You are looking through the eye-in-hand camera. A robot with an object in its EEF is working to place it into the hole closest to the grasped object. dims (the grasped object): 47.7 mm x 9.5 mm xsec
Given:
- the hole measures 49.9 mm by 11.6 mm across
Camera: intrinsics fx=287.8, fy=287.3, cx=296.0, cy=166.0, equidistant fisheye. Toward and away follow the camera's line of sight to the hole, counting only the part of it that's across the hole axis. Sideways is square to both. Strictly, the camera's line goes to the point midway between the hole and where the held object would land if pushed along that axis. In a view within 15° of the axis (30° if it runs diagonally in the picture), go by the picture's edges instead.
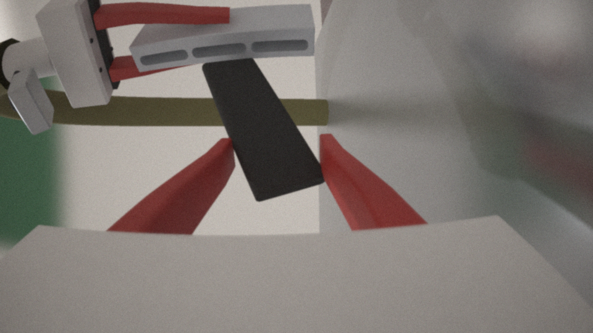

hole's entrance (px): (218, 50)
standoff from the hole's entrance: 9.9 mm
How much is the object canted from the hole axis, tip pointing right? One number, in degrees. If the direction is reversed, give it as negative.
-22
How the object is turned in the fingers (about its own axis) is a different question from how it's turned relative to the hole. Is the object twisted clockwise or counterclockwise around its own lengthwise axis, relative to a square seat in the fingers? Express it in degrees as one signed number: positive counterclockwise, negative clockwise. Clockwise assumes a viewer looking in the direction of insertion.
-15
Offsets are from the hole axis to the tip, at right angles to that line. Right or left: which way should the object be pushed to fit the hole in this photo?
It should be pushed to the left.
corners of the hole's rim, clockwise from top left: (190, 48), (245, 42), (247, 53), (193, 58)
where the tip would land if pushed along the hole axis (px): (229, 57)
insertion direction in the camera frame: [-0.04, -0.83, 0.55]
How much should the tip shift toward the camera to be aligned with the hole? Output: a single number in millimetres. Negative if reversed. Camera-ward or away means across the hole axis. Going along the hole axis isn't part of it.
5.2
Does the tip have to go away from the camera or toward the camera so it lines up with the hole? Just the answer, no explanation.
toward
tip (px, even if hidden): (228, 64)
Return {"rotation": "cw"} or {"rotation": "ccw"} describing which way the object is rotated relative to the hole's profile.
{"rotation": "cw"}
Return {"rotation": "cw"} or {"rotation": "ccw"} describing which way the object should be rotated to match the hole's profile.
{"rotation": "ccw"}
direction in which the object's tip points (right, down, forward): [-0.43, -0.76, 0.49]
